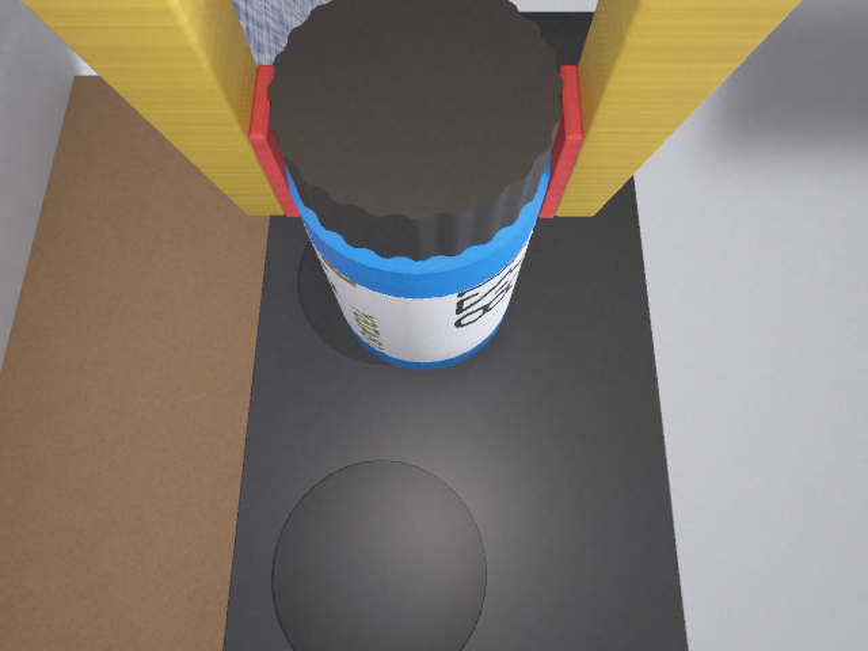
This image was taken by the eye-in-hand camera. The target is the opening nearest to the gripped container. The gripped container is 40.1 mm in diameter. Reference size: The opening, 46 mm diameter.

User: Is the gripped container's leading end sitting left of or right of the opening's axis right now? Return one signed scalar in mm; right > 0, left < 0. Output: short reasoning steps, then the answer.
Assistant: Leading end at (424,291), opening at (389,276)
Gap along the axis ≈ 2.8 mm
Pushed straight in, it lands at (424,295)
Its miss has a component of 33.0 px right
Scale that way ≈ 4.02 px/mm
Offset = 33.0 / 4.02 = 8.2 mm
Answer: 8.2

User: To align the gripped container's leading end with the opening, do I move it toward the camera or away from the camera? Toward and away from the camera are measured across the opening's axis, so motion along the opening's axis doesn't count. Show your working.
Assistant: Leading end at (424,291), opening at (389,276)
Gap along the axis ≈ 2.8 mm
Pushed straight in, it lands at (424,295)
Its miss has a component of 23.7 px toward the camera
Scale that way ≈ 3.72 px/mm
Offset = 23.7 / 3.72 = 6.4 mm
Answer: Away

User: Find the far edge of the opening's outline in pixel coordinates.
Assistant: (380,196)

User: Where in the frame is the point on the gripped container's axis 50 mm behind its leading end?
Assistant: (419,179)

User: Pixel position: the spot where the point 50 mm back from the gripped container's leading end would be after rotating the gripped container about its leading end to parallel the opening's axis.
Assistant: (419,179)
